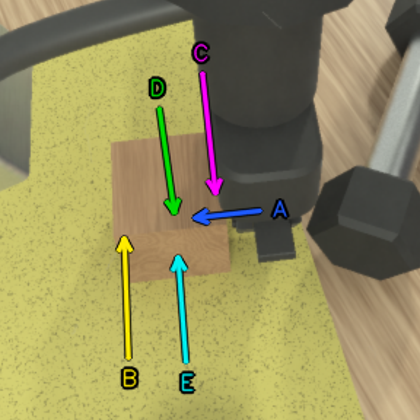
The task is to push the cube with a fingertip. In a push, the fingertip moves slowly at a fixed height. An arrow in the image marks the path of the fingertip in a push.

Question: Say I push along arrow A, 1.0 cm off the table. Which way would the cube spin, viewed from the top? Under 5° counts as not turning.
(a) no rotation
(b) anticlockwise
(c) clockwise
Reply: a
